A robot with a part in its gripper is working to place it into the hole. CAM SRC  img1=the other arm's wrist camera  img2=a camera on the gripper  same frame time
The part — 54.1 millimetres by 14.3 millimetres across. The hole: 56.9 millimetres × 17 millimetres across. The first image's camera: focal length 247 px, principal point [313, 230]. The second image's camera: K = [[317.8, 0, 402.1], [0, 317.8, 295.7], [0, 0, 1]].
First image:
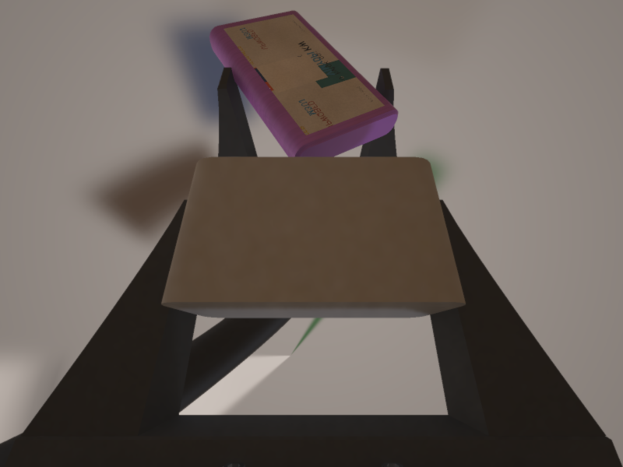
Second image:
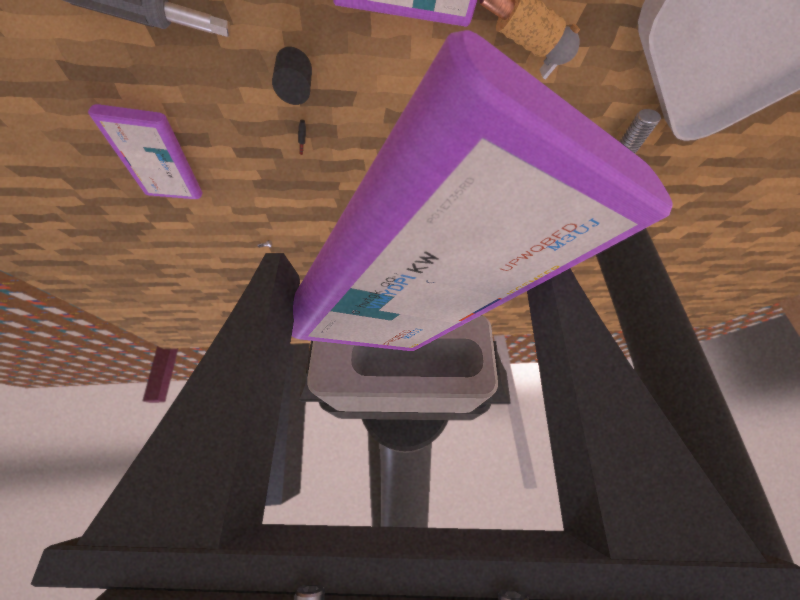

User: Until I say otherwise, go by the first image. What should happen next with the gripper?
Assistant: Tilt the part's rear end 31° right and 4° farther from the camera, pivoting on its tip. Roll it 5° clockwise, as seen from its rear end. Shift the part 22.5 mm left and 2.5 mm farther from the camera. Then slide it straight in.

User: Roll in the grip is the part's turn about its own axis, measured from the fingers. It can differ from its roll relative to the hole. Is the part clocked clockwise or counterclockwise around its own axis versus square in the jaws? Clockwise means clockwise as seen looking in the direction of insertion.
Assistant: Counterclockwise

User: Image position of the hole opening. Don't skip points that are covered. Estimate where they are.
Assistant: [297, 191]

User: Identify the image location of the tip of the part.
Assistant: [350, 141]

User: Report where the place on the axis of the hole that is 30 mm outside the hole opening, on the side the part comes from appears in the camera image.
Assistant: [299, 136]

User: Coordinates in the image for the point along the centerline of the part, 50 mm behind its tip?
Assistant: [293, 74]

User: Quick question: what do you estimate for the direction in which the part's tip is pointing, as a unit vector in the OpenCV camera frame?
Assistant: [0.52, 0.79, -0.34]

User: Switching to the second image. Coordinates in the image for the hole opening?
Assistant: [416, 356]

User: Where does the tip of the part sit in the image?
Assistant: [358, 328]

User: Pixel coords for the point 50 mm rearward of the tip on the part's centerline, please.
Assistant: [437, 262]

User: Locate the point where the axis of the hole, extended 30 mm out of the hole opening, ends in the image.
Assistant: [419, 332]

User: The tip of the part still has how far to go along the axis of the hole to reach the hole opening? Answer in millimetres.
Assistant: 23.3 mm

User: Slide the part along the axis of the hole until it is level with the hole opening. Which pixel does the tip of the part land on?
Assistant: [366, 347]

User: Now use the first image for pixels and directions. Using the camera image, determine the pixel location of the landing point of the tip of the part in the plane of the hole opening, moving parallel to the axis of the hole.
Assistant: [354, 185]
